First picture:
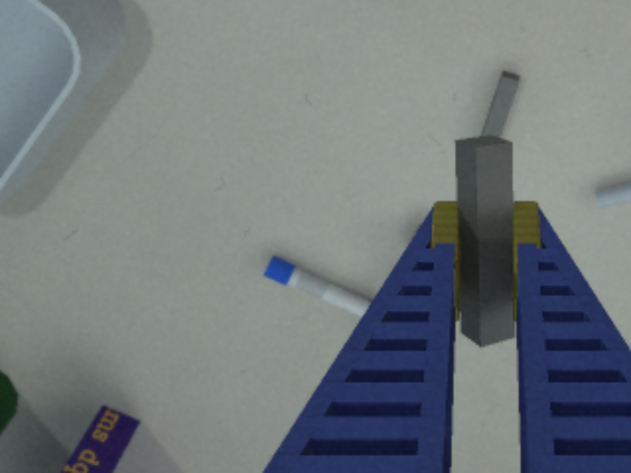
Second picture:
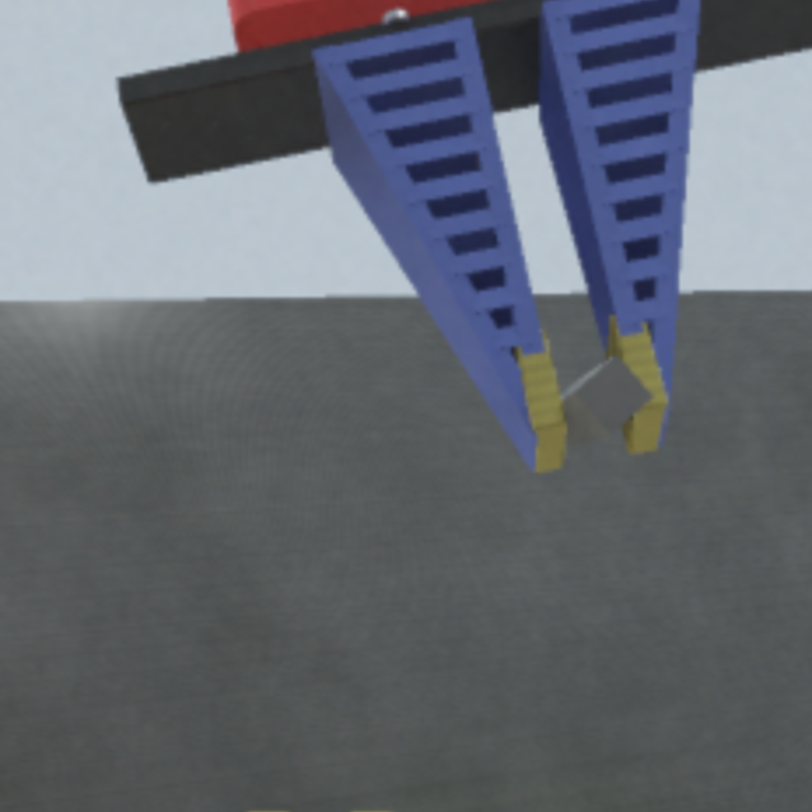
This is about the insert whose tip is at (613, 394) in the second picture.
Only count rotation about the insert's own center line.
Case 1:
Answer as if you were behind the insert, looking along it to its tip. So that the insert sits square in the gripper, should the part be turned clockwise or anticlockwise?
Anticlockwise
